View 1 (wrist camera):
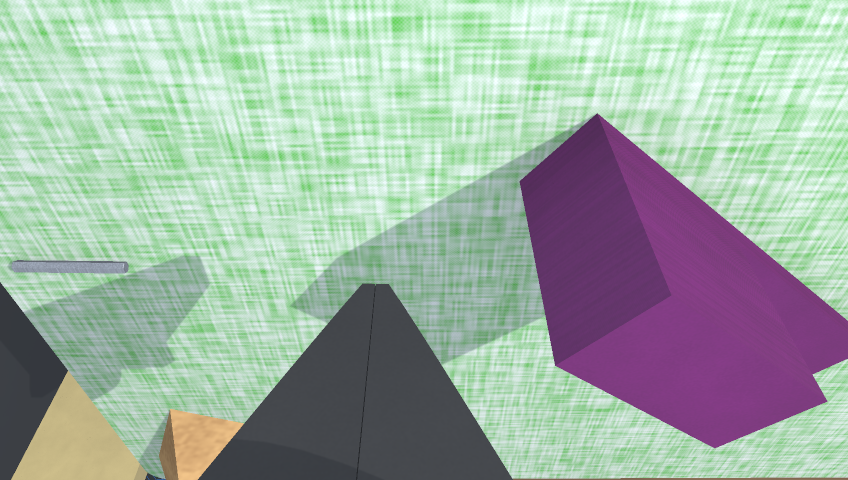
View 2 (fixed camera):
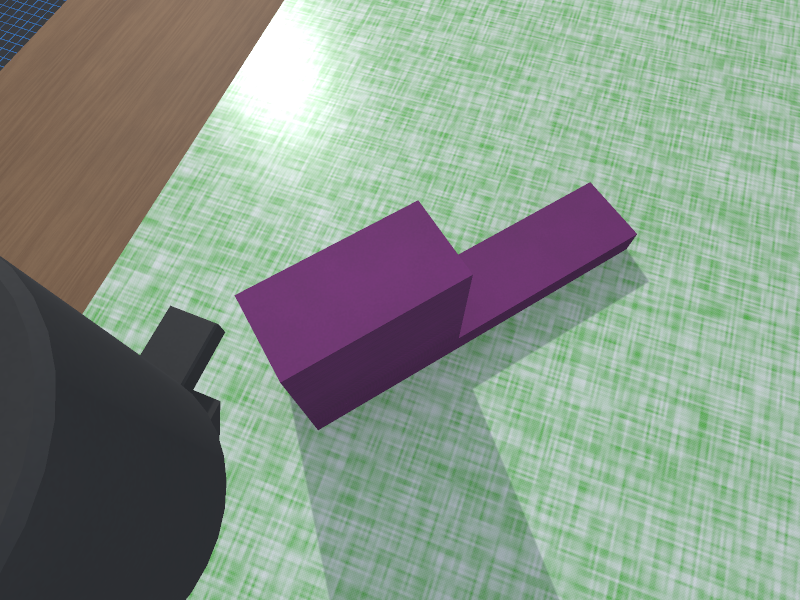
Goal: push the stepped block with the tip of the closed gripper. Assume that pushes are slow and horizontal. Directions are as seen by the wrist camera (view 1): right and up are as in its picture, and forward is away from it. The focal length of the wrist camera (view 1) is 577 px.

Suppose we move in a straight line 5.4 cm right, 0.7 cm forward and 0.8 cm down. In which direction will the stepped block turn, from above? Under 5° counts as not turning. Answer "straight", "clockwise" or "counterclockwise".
straight

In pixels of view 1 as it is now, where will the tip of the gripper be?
(587, 327)
